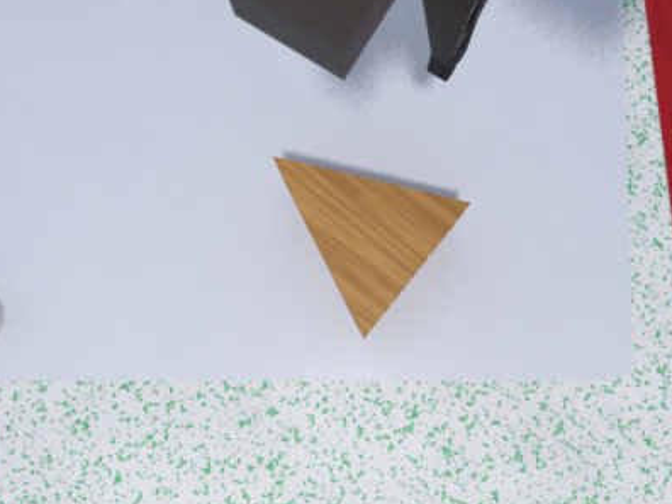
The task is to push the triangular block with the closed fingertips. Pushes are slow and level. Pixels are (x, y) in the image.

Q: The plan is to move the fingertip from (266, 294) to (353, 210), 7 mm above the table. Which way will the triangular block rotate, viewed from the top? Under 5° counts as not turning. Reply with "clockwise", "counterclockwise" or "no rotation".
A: clockwise
